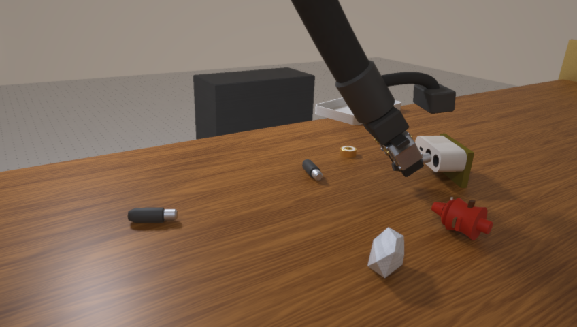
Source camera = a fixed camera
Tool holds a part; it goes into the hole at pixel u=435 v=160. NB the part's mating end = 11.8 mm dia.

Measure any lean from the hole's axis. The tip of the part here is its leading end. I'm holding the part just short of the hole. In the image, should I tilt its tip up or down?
Down
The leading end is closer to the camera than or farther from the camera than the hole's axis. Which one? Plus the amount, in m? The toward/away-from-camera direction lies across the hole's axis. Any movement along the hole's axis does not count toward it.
Can't tell exactly from this view: probably between 0.017 m closer and 0.006 m closer. A closer look or another angle would help.
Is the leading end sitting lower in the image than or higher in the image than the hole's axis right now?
higher
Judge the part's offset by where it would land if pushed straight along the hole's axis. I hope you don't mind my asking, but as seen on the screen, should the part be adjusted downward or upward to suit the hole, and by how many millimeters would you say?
Downward, 5 mm
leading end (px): (430, 157)
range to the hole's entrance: 57.5 cm
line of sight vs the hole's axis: 62 degrees
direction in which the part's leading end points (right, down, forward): [0.97, -0.26, 0.02]
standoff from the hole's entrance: 0.012 m
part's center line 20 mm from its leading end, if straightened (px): (415, 157)
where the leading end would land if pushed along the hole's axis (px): (439, 156)
